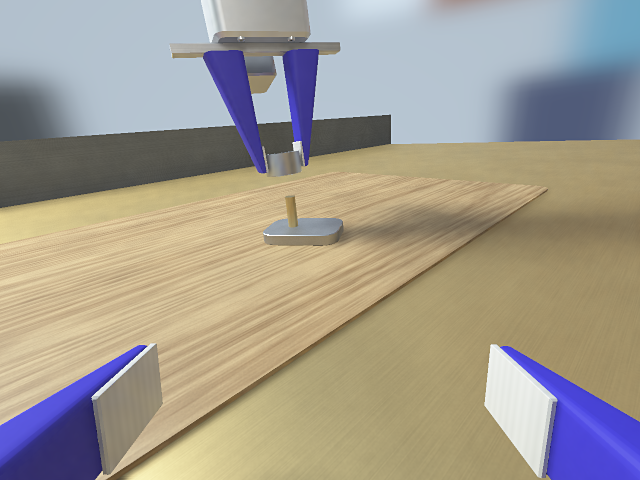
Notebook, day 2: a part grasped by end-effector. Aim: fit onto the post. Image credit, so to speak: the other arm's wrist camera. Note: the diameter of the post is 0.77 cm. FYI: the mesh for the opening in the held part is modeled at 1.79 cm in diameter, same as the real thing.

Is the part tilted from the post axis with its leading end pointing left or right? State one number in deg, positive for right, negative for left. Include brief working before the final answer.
Leading end at (284, 174)
10 mm back along its center line: (282, 160)
If it were straight, that would be at (282, 160)
The difference has a component of 0.6 px left
At about 1.31 px/mm, that's 0.6 / 1.31 = 0.5 mm
Its tail end leans asin(0.5 / 10) = 3° that way, so its leading end points right
Answer: 3
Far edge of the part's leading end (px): (284, 172)
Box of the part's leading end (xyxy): [266, 171, 302, 177]
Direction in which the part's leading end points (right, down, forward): [0.13, 0.94, 0.31]
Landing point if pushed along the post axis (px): (286, 194)
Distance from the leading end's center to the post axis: 8.0 mm
